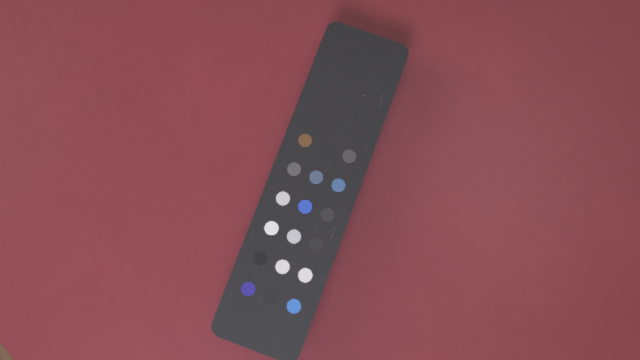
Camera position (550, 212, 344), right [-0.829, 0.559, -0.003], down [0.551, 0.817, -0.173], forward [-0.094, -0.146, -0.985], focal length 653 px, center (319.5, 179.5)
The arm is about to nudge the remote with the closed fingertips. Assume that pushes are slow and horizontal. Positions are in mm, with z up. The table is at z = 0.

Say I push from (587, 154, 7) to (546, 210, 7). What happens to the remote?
It slides, and turns counterclockwise by about 25° (seen from above).
